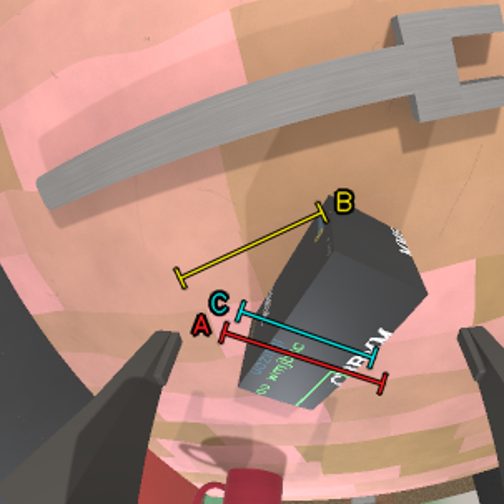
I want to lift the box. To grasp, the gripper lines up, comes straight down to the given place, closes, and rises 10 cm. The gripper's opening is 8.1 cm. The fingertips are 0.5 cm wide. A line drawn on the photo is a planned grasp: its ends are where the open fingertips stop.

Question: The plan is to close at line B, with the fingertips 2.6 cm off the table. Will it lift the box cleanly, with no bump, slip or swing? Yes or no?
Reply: No
